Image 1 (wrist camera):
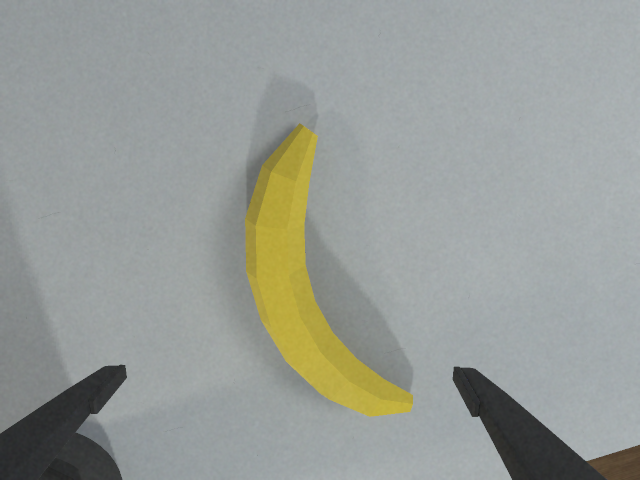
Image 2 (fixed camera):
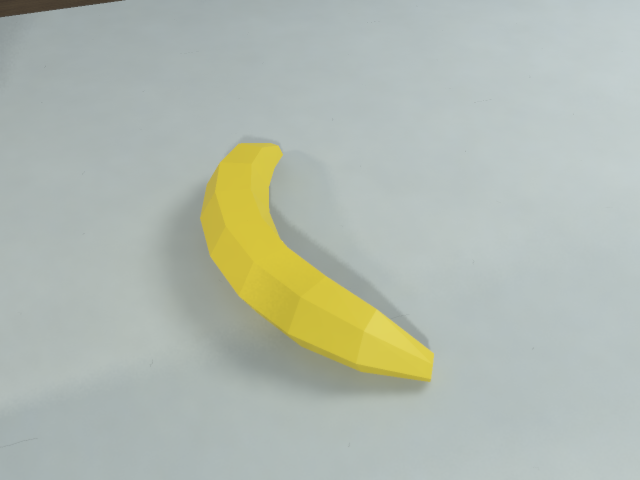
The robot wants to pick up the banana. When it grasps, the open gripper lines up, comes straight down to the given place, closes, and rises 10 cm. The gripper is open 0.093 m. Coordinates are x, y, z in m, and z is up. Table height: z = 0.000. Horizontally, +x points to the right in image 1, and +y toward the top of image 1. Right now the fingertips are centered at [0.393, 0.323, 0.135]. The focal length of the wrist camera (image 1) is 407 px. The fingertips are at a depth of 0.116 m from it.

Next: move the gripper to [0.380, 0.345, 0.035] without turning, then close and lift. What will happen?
The fingers miss it, and close on air.
